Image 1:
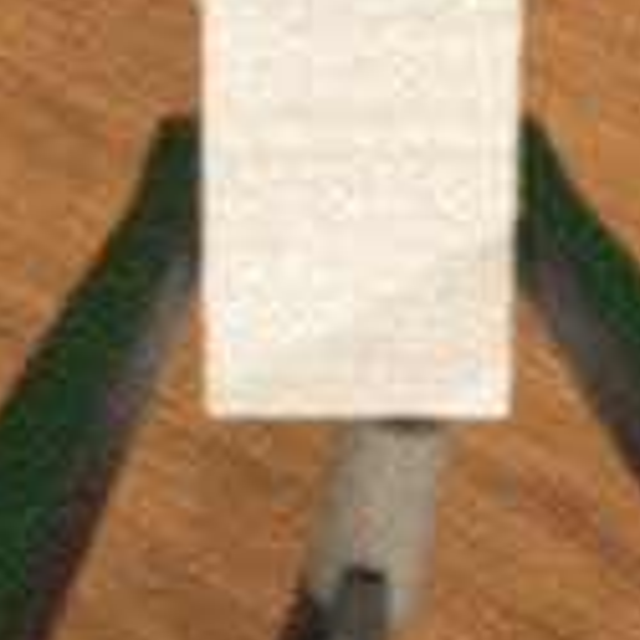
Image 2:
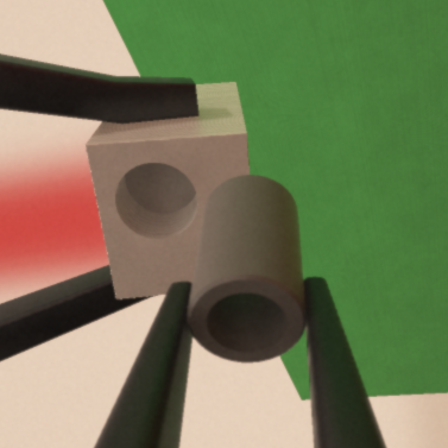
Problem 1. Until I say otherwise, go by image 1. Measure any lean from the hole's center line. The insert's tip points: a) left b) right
b
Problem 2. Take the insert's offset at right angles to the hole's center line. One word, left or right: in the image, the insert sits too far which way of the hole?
right
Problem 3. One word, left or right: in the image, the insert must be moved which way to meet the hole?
left
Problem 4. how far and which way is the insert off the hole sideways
1.3 mm right
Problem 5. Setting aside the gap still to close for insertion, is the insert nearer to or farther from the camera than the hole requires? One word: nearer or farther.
farther
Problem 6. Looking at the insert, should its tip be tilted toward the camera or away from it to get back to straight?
toward
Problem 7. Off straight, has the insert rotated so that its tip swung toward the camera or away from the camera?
Away from the camera
